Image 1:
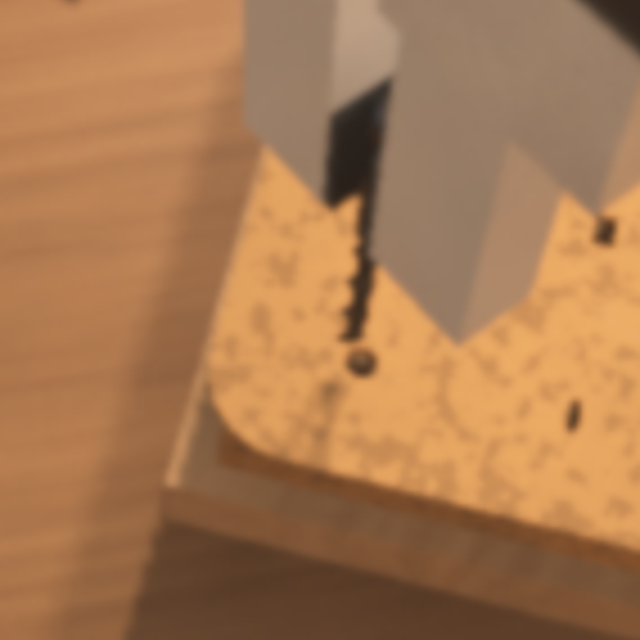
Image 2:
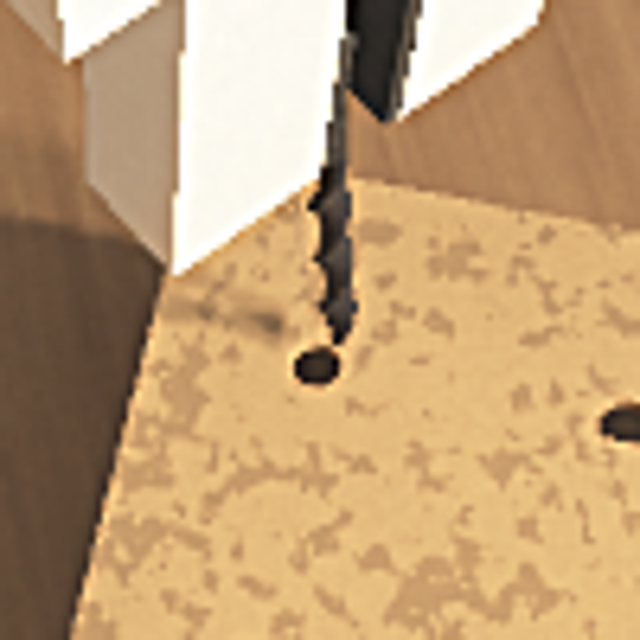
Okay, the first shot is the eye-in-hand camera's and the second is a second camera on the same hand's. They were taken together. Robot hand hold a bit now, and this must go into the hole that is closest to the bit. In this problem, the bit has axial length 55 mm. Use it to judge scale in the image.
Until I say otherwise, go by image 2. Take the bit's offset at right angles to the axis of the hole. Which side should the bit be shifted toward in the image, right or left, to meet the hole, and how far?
Left, 1.6 mm

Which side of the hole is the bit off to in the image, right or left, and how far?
Right, 1.6 mm

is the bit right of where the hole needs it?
yes

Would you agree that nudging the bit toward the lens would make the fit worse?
No

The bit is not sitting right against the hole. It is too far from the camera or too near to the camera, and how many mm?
Too far from the camera, by 1.8 mm.

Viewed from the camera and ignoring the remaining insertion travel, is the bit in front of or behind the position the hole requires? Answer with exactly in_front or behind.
behind

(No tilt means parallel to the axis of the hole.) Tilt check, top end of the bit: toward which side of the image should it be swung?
Right
